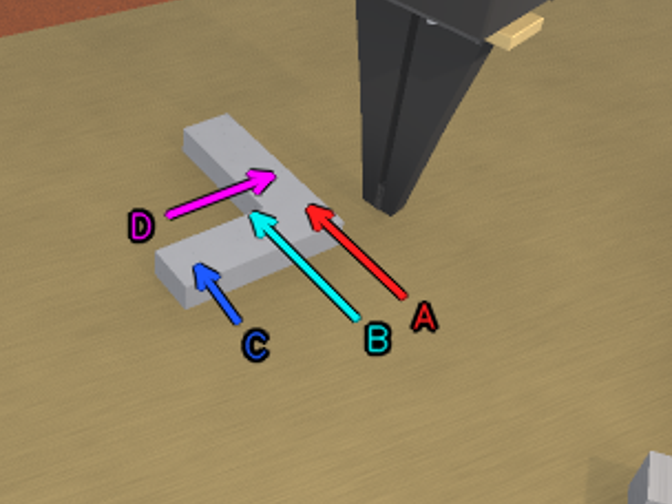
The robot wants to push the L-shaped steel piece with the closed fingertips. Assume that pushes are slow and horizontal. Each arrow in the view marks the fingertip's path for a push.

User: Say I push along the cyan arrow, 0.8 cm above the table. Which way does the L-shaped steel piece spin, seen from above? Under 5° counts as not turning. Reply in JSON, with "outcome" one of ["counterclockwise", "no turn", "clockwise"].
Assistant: {"outcome": "no turn"}
